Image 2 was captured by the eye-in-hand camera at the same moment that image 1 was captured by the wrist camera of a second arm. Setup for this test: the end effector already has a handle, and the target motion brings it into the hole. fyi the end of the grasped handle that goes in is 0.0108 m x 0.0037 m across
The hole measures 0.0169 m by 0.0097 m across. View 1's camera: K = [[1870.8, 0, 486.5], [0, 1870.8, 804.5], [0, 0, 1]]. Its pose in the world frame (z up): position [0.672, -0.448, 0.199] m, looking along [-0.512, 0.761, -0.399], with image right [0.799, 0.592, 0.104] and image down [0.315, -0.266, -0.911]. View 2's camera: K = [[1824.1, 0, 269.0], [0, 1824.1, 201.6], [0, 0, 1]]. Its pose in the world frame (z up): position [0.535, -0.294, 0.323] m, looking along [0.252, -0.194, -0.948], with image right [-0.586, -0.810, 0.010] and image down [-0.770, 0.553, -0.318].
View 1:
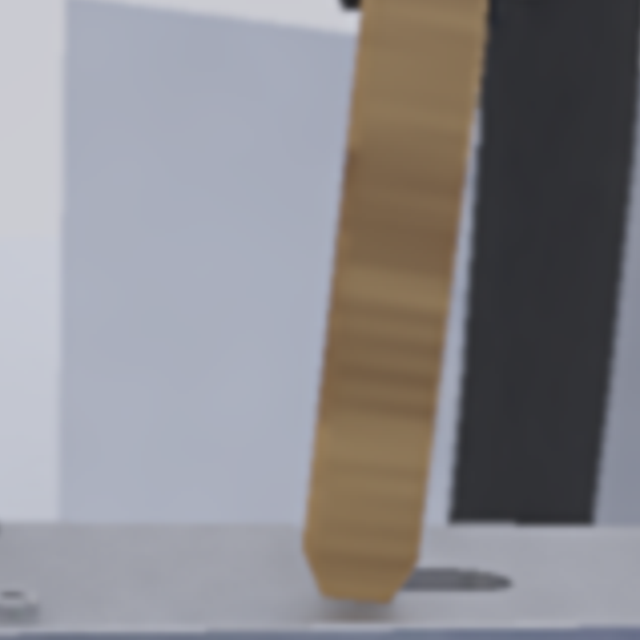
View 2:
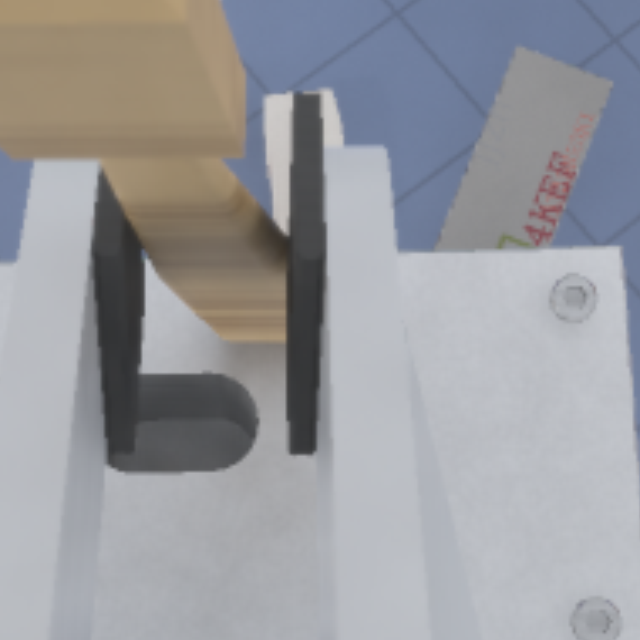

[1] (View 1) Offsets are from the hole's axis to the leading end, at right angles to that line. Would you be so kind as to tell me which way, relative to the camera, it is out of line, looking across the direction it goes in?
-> Toward the camera
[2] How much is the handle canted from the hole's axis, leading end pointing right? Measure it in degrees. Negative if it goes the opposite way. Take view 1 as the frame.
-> -3.3
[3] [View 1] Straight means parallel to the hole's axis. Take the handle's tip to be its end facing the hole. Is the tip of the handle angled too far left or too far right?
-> Too far left
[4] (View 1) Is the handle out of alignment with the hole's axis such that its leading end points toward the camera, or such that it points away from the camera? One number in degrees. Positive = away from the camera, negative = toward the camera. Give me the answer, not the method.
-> -5.5
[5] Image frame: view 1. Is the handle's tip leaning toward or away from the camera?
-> It's leaning toward the camera.
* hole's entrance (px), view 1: (428, 579)
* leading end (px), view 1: (355, 599)
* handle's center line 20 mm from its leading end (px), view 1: (382, 372)
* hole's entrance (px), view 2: (172, 422)
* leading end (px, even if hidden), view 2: (270, 326)
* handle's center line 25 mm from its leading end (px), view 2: (250, 296)
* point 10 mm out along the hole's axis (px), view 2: (168, 409)
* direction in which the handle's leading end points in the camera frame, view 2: [0.07, 0.17, 0.98]
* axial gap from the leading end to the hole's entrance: 0.4 mm
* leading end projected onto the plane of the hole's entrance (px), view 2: (270, 327)
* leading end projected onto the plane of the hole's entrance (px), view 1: (355, 603)
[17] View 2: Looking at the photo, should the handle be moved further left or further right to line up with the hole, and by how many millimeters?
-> Further left, 9.6 mm
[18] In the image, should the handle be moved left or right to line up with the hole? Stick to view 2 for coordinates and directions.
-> Left
